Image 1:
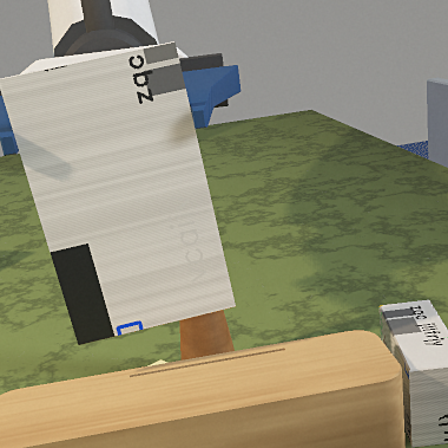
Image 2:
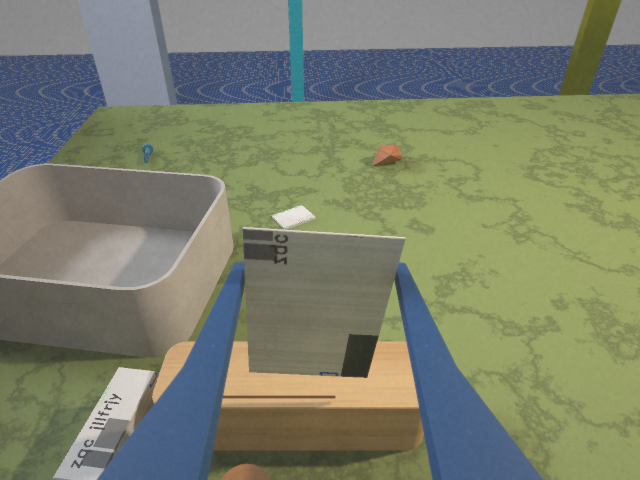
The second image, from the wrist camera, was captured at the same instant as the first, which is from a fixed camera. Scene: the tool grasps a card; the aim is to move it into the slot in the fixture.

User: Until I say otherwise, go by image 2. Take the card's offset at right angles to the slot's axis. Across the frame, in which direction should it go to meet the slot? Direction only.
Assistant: left
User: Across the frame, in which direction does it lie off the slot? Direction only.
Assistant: right
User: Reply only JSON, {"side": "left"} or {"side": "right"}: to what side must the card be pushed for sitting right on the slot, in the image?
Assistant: {"side": "left"}
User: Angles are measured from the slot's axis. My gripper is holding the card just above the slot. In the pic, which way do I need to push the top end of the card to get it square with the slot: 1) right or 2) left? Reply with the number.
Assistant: 2
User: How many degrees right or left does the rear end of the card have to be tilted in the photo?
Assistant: 4.0° left.
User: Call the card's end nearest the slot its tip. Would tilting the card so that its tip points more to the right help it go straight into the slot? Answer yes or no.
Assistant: yes
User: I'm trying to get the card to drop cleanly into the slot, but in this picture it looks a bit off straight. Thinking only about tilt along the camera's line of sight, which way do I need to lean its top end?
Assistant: Away from the camera
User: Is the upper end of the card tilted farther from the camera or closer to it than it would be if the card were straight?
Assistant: closer
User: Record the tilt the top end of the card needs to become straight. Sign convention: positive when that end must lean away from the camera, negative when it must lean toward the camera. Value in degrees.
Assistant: 5.9°
